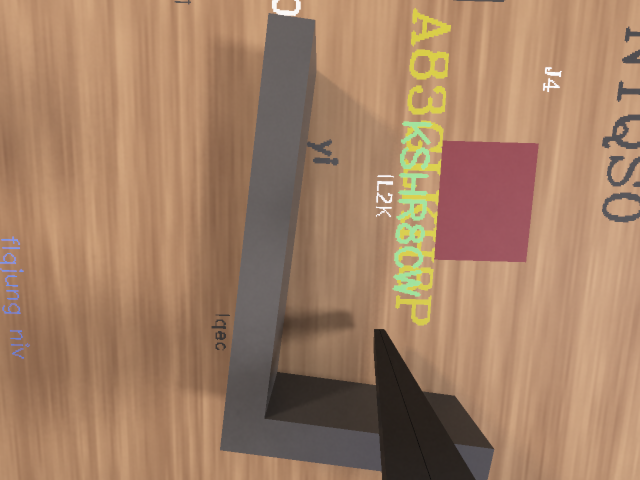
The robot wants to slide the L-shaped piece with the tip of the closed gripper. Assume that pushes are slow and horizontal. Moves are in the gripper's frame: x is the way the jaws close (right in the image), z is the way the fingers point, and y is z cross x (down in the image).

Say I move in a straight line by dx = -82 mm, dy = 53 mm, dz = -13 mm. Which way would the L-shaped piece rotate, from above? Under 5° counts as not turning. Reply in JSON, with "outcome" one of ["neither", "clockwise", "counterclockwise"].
{"outcome": "clockwise"}

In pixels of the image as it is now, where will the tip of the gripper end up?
[203, 452]

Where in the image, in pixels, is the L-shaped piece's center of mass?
[308, 312]
